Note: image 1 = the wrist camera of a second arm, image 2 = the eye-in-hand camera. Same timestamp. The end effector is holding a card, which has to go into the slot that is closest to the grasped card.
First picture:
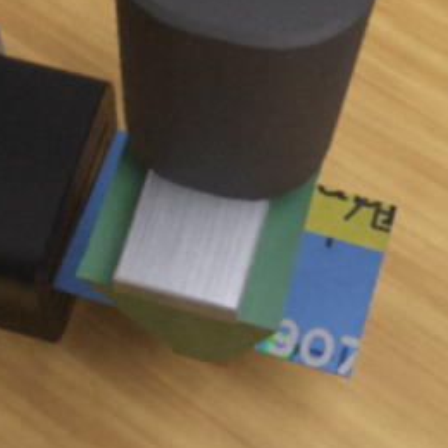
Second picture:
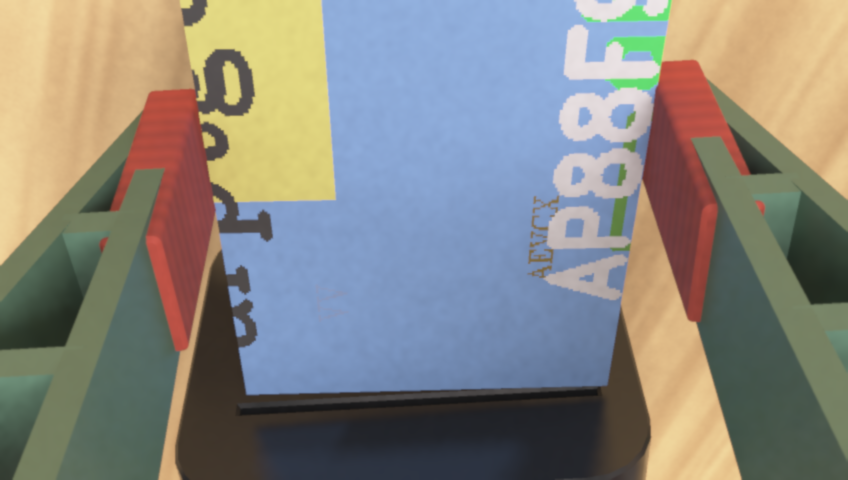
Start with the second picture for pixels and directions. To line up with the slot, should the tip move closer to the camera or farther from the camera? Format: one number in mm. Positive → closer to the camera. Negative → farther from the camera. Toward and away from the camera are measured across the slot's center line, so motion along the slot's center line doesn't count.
-0.4
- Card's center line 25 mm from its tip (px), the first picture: (167, 229)
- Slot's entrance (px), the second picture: (418, 399)
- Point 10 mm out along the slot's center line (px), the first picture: (111, 208)
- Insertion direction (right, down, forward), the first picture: [-0.96, -0.26, 0.12]
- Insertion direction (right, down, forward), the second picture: [0.05, 0.78, 0.63]
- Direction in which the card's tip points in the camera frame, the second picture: [0.00, 0.75, 0.66]
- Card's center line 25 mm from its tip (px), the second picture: (427, 266)
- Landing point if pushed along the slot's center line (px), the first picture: (77, 203)
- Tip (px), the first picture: (86, 205)
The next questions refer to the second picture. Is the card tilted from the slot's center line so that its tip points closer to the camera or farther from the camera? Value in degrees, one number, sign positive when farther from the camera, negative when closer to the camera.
2
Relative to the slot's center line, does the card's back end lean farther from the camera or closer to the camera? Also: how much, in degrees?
2° closer
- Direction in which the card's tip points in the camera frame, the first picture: [-0.94, -0.28, 0.17]
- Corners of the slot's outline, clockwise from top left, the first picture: (106, 123), (106, 126), (50, 280), (49, 278)
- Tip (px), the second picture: (427, 388)
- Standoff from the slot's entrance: 2.7 mm
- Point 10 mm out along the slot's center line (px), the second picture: (414, 352)
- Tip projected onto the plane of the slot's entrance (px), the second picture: (428, 401)
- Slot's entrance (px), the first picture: (79, 199)
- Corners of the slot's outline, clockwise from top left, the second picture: (245, 405), (591, 386), (592, 393), (244, 412)
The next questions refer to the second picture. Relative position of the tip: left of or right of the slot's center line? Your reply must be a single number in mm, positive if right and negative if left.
1.5
